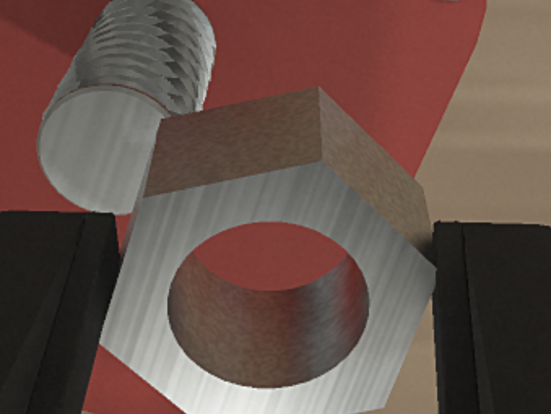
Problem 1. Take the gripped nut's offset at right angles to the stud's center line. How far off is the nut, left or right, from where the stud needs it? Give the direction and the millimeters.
13 mm right

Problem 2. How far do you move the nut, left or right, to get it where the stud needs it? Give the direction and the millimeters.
13 mm left

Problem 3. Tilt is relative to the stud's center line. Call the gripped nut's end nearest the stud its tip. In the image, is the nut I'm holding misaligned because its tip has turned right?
No
